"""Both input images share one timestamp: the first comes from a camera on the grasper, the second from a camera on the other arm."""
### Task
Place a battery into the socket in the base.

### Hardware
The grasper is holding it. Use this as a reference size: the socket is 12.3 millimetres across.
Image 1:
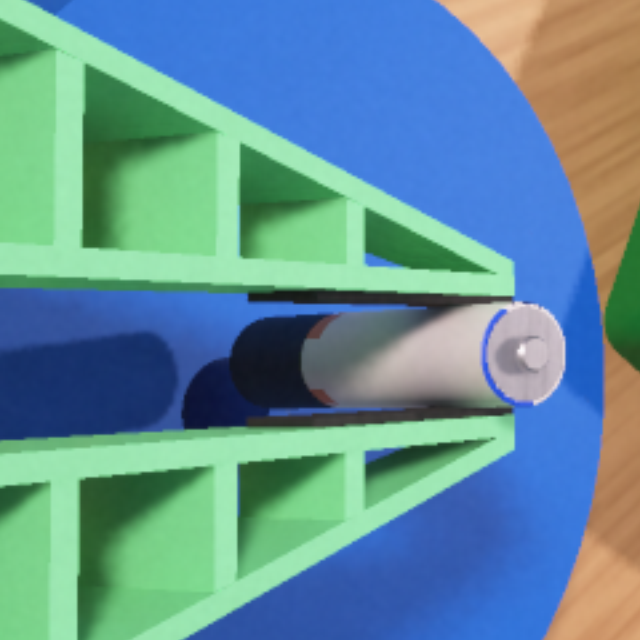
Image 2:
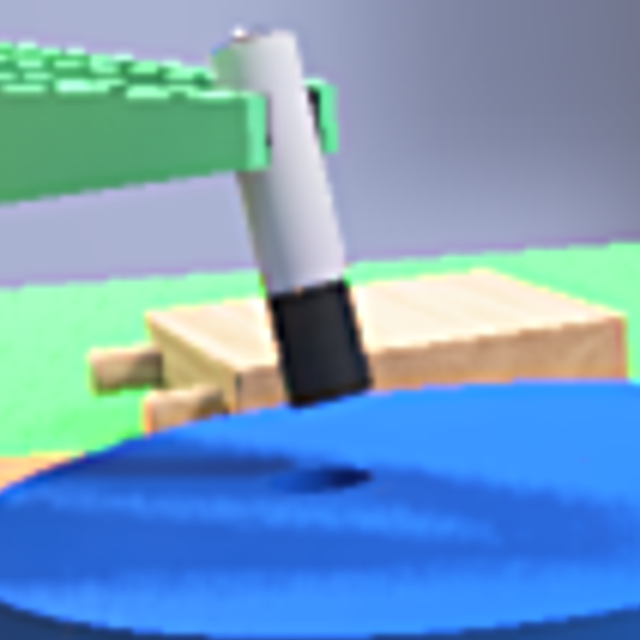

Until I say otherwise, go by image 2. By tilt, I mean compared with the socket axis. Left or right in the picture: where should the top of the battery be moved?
Right
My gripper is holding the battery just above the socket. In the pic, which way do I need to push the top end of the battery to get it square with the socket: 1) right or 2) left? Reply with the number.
1
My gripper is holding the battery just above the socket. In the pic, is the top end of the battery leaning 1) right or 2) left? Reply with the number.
2
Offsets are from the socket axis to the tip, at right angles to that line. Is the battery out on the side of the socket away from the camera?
Yes
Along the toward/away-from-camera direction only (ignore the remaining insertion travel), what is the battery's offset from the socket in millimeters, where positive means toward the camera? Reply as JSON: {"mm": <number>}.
{"mm": -5}
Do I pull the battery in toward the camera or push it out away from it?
Pull it in toward the camera, 5 mm.
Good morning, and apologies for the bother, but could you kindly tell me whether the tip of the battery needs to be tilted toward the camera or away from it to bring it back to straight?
Away
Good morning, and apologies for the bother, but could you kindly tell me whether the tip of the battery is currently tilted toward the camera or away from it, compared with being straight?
Toward
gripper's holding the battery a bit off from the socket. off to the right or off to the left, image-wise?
to the right
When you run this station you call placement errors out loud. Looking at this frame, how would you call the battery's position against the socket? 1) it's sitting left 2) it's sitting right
2
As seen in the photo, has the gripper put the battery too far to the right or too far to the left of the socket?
It has put it too far to the right.
